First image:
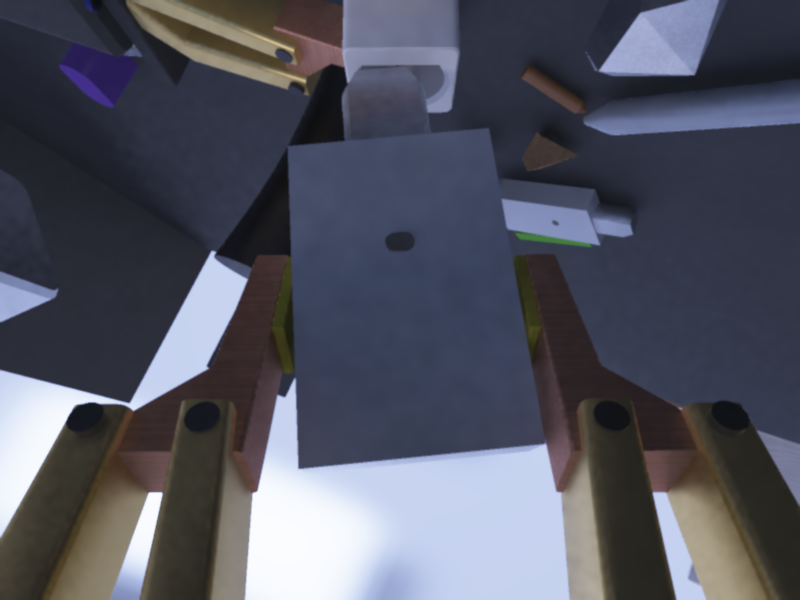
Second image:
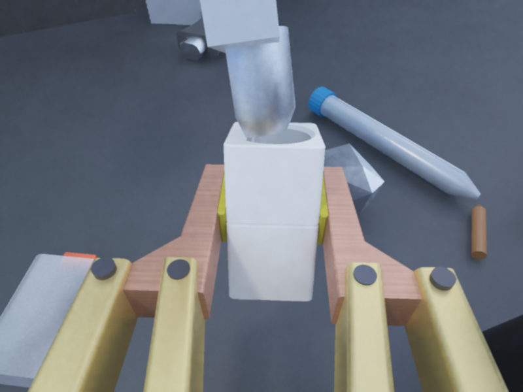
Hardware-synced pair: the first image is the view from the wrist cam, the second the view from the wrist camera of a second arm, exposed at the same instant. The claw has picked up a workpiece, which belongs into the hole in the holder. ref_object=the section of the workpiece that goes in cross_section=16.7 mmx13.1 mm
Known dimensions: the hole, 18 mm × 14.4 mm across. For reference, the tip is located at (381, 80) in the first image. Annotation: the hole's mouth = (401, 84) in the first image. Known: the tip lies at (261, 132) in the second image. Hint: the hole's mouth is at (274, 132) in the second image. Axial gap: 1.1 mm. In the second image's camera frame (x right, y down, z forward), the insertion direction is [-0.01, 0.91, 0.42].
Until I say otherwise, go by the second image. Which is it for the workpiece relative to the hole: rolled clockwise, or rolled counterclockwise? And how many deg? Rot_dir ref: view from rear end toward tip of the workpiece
0°
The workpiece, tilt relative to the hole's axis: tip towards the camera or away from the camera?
Towards
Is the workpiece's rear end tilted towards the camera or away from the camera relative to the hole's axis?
Away
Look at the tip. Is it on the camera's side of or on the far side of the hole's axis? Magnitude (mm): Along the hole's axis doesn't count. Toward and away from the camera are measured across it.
Camera's side, 4 mm
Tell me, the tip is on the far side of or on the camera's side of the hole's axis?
Camera's side
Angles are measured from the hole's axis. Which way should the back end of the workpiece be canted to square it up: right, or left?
It should be canted right.
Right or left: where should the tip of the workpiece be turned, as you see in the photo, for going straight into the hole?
left
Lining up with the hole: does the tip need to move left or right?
Right
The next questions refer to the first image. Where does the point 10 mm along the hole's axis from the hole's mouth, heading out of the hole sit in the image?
(401, 128)
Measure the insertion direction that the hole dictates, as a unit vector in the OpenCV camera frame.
[0.00, -0.98, 0.20]
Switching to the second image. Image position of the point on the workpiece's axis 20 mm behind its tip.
(250, 40)
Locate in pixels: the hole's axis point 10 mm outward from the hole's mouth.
(275, 90)
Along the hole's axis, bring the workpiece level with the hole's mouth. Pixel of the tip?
(261, 136)
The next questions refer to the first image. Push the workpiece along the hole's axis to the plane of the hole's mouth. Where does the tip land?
(381, 75)
